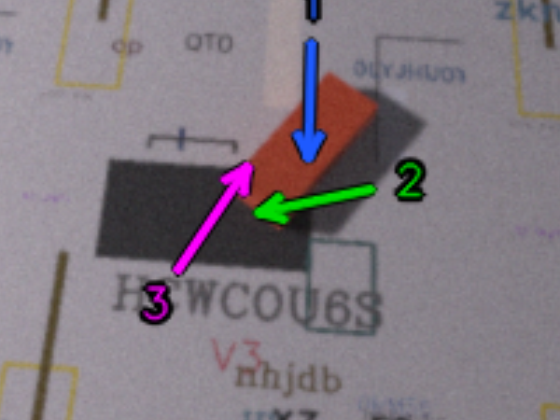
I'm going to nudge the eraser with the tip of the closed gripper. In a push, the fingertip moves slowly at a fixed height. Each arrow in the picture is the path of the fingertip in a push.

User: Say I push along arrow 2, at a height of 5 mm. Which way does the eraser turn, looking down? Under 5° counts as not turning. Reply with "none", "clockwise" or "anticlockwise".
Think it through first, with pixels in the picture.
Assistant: The push goes from [371, 189] to [259, 212].
In the picture, it goes mostly left.
The center of mass is at [305, 148].
The push's line passes below the center of mass.
Pushing left, below the center of mass, turns it clockwise.
Answer: clockwise
